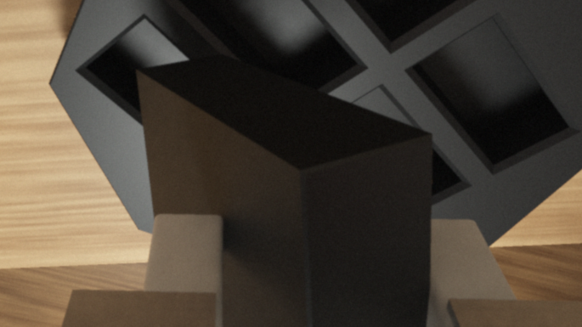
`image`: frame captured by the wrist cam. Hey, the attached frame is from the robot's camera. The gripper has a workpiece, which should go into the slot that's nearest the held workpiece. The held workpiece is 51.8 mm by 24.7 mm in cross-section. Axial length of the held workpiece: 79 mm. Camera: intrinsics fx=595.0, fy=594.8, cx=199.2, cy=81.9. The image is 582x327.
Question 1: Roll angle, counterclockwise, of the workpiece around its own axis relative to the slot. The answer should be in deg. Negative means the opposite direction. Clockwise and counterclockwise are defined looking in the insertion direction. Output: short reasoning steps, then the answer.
Across its tip, its midline runs from (148, 160) to (225, 141)
Matched to the slot, that would run from (161, 183) to (214, 118)
So it's rolled about 41° clockwise
So: -41
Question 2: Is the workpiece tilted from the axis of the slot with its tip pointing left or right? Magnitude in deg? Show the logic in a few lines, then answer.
Tip at (188, 150)
50 mm back along its center line: (280, 225)
If it were straight, that would be at (178, 310)
The difference has a component of 93.2 px right
At about 4.78 px/mm, that's 93.2 / 4.78 = 19.5 mm
Its rear end leans asin(19.5 / 50) = 23° that way, so its tip points left
So: 23 deg left
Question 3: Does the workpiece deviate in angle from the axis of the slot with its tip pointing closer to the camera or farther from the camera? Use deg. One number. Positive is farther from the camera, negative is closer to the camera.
25
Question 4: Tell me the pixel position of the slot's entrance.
(175, 101)
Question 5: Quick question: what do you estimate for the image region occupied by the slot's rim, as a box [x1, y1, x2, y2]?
[84, 22, 260, 168]
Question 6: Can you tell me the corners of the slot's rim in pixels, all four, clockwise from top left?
(84, 70), (144, 22), (260, 130), (201, 168)
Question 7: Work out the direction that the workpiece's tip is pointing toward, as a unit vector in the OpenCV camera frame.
[-0.40, -0.21, 0.89]
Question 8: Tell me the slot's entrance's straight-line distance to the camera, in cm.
18.4 cm
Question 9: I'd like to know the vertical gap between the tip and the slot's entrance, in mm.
21.6
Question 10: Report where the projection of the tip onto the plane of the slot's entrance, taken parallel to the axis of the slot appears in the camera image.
(191, 103)
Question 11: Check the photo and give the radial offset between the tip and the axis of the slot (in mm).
4.9
